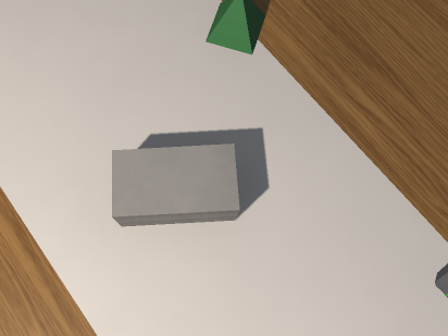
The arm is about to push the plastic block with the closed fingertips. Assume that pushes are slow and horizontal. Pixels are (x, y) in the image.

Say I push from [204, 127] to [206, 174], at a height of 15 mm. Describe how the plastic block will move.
It slides, and turns clockwise by about 20° (seen from above).
